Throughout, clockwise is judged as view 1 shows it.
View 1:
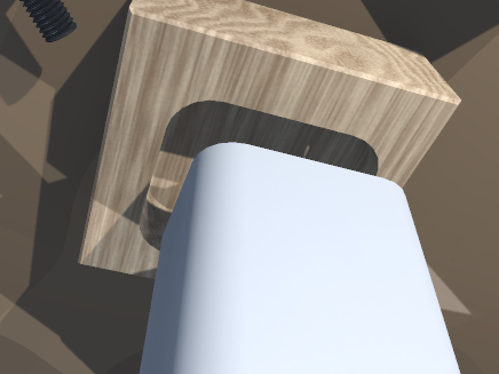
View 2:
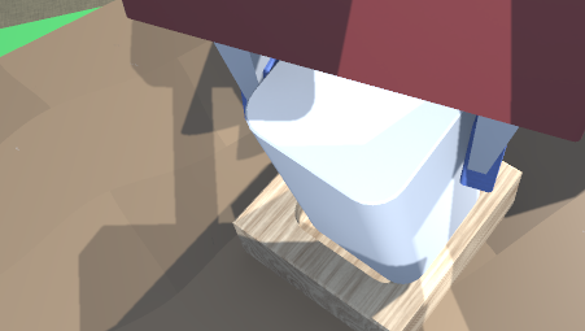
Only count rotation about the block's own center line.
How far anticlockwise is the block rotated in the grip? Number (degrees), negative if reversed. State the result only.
-18
